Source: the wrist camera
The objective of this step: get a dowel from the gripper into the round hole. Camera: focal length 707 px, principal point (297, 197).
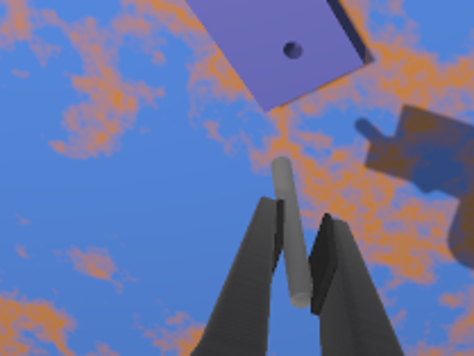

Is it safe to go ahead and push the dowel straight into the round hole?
Not yet. Swing the dowel's back end 14.0 deg left and 3.0 deg towards the camera, pivoting on its leading end. Shift the dowel 3.0 mm left and 3.3 mm towards the camera. Then push it straight in.
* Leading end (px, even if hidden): (280, 162)
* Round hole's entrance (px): (293, 50)
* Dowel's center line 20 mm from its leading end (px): (292, 236)
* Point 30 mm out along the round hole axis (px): (276, 115)
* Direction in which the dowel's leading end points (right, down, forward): [-0.12, -0.68, 0.72]
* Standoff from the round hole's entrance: 41.5 mm
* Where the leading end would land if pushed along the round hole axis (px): (302, 65)
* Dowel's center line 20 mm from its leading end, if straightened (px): (266, 227)
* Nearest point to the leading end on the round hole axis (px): (269, 145)
